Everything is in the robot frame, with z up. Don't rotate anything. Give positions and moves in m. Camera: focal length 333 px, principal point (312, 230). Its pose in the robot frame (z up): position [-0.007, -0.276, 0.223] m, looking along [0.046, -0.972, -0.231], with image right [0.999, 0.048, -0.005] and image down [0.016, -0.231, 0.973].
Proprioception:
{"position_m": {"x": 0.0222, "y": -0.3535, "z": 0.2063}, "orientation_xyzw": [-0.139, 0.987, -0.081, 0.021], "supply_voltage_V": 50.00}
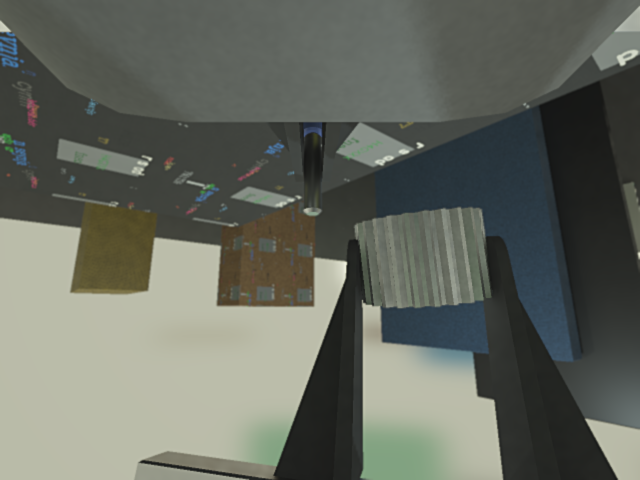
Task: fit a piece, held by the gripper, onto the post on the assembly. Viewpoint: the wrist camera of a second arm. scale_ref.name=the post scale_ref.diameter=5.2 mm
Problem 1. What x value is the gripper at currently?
0.0222 m
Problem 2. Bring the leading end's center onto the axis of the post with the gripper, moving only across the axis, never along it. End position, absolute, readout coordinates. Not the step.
{"x": -0.0019, "y": -0.3675, "z": 0.2070}
